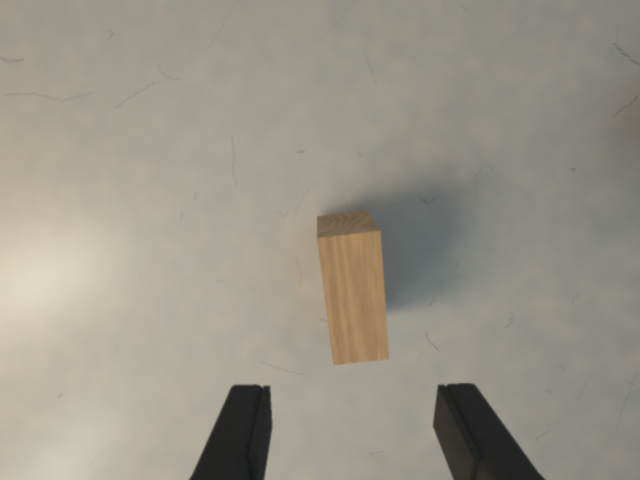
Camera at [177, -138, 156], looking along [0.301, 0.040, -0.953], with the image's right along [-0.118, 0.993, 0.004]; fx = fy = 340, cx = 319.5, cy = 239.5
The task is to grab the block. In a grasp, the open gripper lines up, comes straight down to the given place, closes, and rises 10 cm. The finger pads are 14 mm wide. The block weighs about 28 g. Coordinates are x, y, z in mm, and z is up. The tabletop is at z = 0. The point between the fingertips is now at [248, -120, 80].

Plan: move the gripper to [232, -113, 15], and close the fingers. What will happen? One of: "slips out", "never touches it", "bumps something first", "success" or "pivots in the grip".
success

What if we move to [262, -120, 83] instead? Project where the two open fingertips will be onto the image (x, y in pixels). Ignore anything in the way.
[266, 454] and [426, 453]

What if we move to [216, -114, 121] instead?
[289, 449] and [622, 447]
